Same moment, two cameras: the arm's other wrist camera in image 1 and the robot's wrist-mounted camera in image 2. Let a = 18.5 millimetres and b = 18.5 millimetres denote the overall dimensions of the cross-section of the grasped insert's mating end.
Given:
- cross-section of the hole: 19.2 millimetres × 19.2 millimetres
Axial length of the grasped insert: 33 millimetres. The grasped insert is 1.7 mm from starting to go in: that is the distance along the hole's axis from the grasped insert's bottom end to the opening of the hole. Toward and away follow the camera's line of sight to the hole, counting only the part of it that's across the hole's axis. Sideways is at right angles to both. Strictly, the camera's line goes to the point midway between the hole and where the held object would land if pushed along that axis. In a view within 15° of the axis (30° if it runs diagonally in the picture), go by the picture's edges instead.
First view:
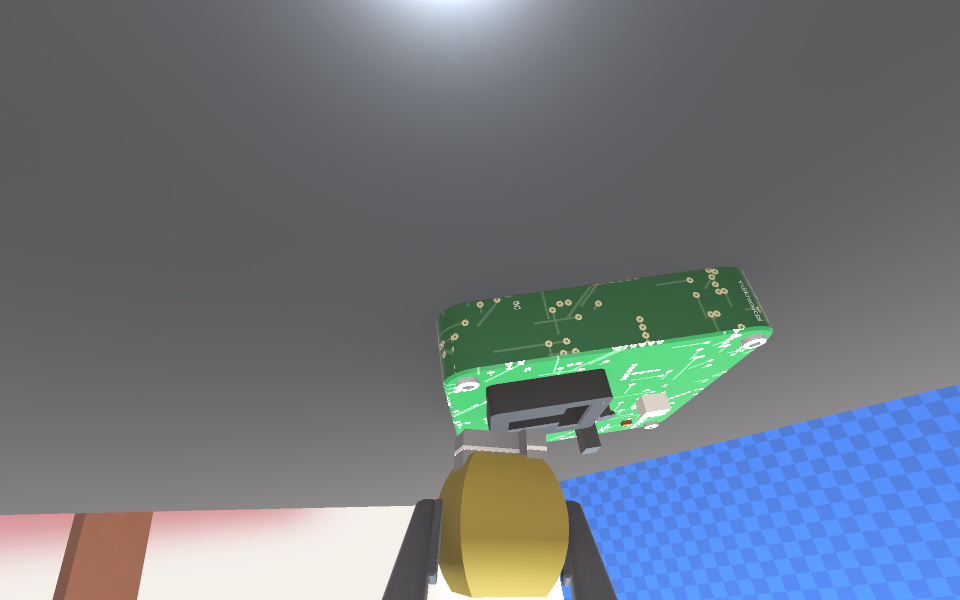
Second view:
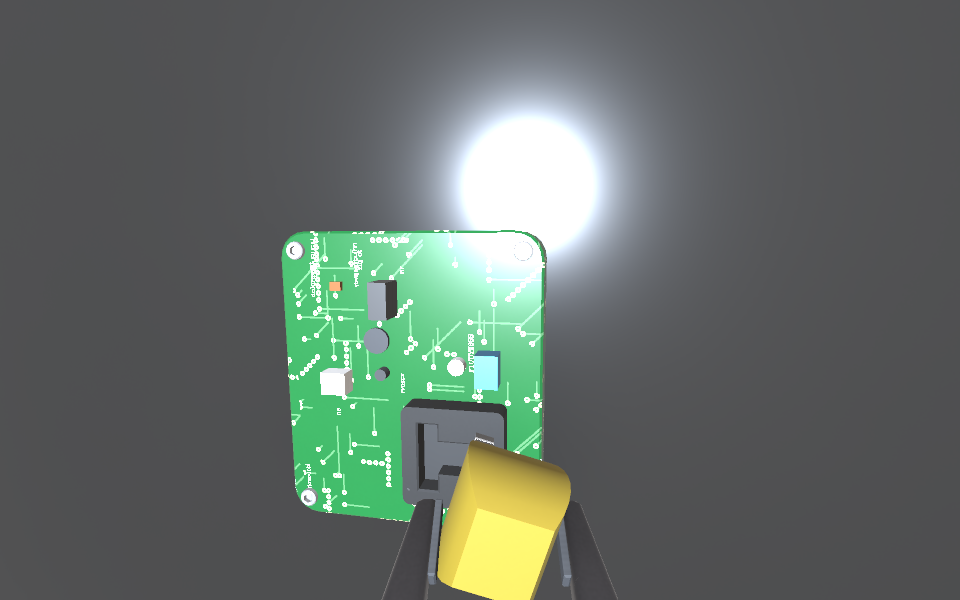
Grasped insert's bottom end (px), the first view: [495, 435]
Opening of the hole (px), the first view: [546, 421]
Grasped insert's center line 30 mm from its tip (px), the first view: [496, 577]
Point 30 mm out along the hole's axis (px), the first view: [576, 556]
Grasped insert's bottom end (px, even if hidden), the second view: [499, 472]
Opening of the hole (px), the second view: [451, 460]
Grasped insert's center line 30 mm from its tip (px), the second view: [502, 549]
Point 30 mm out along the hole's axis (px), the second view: [416, 528]
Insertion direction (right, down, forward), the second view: [0.18, -0.13, 0.97]
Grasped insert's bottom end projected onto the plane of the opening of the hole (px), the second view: [500, 469]
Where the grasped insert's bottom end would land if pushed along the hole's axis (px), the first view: [494, 428]
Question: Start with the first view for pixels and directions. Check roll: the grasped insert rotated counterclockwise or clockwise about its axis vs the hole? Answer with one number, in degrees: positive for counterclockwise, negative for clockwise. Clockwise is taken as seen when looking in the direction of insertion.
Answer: -17
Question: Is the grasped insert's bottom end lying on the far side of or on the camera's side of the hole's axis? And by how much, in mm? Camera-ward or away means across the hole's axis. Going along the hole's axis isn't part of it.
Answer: Camera's side, 2.9 mm
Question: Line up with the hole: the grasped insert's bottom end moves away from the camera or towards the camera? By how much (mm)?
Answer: Away, 2.9 mm
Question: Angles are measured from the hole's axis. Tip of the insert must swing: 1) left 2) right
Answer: 1
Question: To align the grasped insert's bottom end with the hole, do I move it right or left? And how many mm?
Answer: Right, 13.1 mm
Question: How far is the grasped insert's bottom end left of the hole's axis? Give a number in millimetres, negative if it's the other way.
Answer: 13.1
